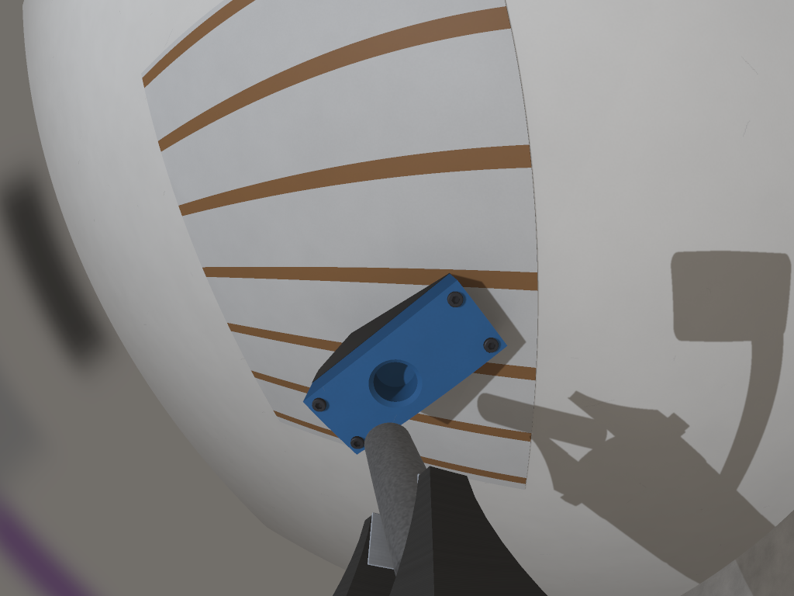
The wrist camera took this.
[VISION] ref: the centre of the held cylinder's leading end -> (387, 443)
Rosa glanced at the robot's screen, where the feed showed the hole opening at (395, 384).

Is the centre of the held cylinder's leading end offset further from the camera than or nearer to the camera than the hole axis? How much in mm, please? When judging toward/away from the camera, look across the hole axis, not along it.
further, 16.5 mm
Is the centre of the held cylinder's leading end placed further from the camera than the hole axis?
yes
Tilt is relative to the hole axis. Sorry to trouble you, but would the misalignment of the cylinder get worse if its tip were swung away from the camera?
Yes
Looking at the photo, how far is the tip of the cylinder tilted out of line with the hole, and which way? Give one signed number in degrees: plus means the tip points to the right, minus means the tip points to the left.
-10°
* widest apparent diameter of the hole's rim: 45 px
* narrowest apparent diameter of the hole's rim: 40 px
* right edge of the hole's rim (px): (417, 384)
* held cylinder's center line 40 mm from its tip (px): (410, 505)
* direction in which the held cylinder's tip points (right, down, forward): [-0.19, -0.12, 0.97]
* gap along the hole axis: 21.2 mm
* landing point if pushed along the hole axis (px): (388, 417)
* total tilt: 11°
